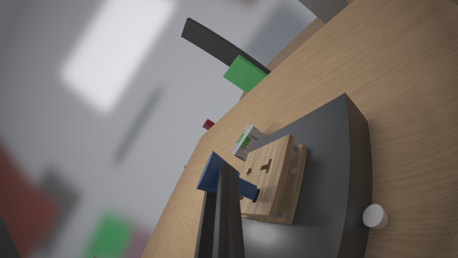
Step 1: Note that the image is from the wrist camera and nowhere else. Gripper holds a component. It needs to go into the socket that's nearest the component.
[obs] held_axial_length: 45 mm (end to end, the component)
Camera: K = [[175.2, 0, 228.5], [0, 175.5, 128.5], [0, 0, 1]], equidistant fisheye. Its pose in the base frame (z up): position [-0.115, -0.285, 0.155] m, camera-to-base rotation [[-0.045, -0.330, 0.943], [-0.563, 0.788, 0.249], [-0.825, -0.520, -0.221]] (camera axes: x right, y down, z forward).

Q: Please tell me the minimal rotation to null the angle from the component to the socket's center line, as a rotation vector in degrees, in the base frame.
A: [3, -3, 0]

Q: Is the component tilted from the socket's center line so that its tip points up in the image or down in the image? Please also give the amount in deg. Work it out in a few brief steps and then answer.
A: Tip at (254, 192)
30 mm back along its center line: (222, 177)
If it were straight, that would be at (223, 177)
The difference has a component of 0.8 px down in the image
At about 1.3 px/mm, that's 0.8 / 1.3 = 0.6 mm
Its back end leans asin(0.6 / 30) = 1° that way, so its tip points up in the image
Answer: 1° up

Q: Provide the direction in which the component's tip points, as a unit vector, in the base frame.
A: [-0.05, -0.05, -1.00]

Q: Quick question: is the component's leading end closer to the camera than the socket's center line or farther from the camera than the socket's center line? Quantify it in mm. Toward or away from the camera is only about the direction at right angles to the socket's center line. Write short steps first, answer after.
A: Tip at (254, 192), socket at (256, 195)
Gap along the axis ≈ 4.6 mm
Pushed straight in, it lands at (258, 194)
Its miss has a component of 1.5 px closer to the camera
Scale that way ≈ 0.62 px/mm
Offset = 1.5 / 0.62 = 2.4 mm
Answer: 2.4 mm closer

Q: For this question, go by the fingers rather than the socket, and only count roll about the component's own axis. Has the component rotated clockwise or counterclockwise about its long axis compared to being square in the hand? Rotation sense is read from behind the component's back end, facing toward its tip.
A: Clockwise

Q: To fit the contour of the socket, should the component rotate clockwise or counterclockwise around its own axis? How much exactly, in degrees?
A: Can't tell exactly from this view: somewhere between 18° clockwise and 11° counterclockwise. I'd look again from closer, or from another side.
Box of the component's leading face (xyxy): [251, 186, 257, 199]
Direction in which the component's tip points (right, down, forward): [0.85, 0.49, 0.16]
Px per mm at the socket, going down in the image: 1.2
